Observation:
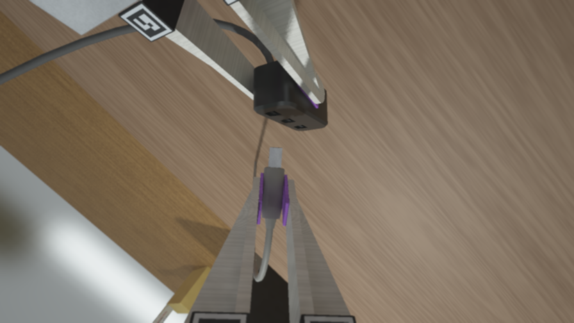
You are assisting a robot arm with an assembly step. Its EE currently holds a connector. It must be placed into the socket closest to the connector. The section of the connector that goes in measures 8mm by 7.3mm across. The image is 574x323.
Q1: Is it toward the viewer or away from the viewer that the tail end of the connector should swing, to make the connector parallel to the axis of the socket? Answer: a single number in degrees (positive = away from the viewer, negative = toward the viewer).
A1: -3
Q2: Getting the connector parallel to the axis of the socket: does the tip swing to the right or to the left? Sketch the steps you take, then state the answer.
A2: Tip at (275, 148)
30 mm back along its center line: (272, 198)
If it were straight, that would be at (276, 198)
The difference has a component of 4.1 px to the left
At about 1.71 px/mm, that's 4.1 / 1.71 = 2.4 mm
Its tail end leans asin(2.4 / 30) = 5° that way, so its tip points to the right
Final answer: left
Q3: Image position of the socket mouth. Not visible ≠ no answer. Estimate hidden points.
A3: (272, 113)
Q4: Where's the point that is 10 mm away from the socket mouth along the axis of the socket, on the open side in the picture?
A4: (272, 129)
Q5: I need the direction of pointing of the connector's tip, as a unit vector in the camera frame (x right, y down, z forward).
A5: [0.07, -0.99, 0.10]
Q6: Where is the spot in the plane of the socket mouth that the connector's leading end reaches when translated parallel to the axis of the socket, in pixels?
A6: (275, 113)
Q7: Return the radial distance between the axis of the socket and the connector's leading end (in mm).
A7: 2.0 mm
